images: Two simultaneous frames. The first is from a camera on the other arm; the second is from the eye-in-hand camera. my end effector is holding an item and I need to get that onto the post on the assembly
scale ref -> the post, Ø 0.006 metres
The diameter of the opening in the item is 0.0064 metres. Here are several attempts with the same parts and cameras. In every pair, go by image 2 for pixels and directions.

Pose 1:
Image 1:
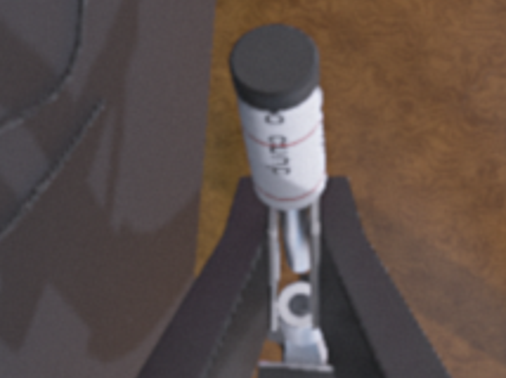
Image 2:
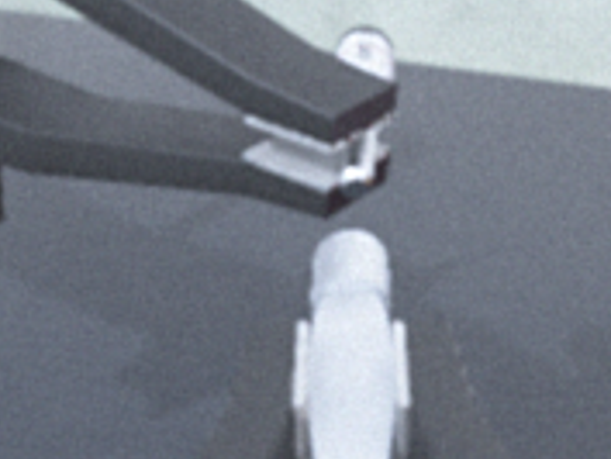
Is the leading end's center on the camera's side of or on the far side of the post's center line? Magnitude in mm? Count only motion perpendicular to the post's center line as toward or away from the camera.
far side, 1.3 mm
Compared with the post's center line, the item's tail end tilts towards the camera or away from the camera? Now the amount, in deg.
0°
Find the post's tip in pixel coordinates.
(355,185)
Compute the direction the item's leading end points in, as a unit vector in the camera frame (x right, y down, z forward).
[0.00, -0.50, 0.87]

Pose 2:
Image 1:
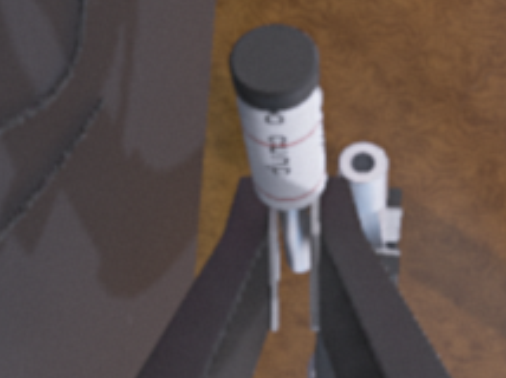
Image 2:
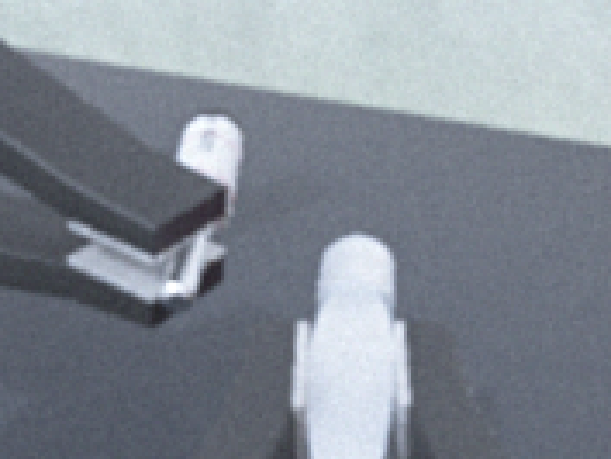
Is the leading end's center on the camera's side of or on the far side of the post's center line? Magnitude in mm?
camera's side, 15.6 mm
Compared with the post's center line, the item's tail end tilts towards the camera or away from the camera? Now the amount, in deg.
towards, 2°
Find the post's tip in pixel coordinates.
(176,301)
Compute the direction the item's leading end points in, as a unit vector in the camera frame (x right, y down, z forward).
[0.03, -0.47, 0.88]
